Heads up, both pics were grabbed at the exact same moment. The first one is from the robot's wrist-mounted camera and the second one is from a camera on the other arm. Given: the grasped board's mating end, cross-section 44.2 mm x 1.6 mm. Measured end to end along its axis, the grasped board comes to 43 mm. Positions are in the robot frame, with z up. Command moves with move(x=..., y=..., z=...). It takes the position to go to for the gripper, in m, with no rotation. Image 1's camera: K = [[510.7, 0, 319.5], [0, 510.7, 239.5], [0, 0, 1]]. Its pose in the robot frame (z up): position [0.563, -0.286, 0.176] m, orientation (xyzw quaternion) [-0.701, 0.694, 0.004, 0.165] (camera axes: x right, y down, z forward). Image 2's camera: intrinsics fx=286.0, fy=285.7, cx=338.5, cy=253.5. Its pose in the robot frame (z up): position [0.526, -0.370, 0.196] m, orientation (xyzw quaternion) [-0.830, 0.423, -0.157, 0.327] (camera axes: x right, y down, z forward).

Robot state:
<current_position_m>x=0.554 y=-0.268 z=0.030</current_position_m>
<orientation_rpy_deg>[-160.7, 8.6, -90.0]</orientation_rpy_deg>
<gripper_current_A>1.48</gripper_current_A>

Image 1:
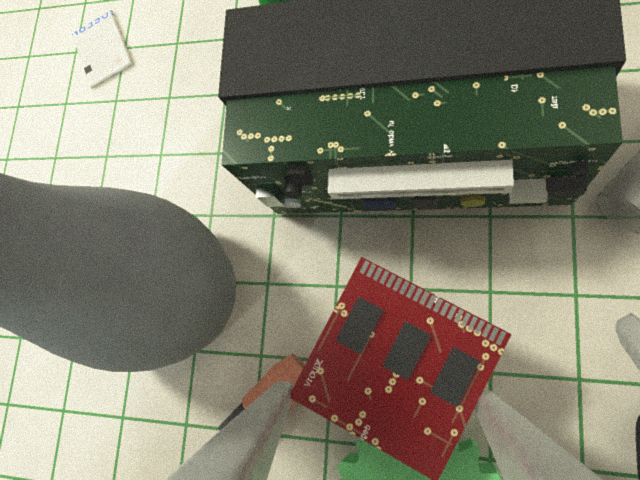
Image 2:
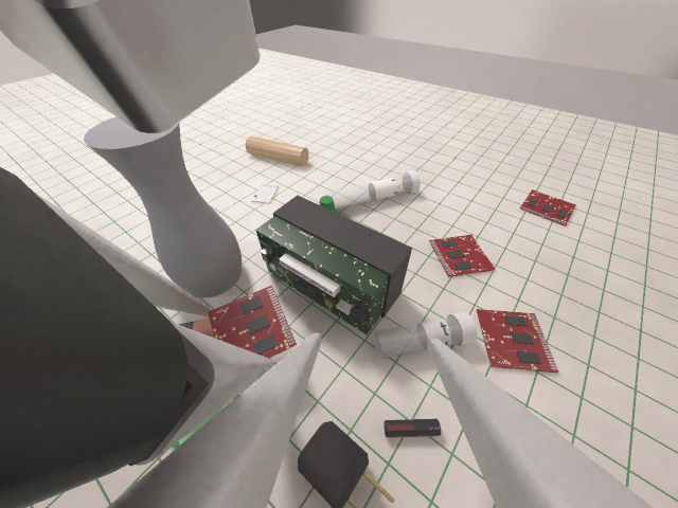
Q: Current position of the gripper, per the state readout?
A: x=0.554 y=-0.268 z=0.030
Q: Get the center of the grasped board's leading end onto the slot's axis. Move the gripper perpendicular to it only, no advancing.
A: move(x=0.554, y=-0.264, z=0.036)
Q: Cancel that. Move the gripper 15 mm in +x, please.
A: move(x=0.569, y=-0.268, z=0.030)
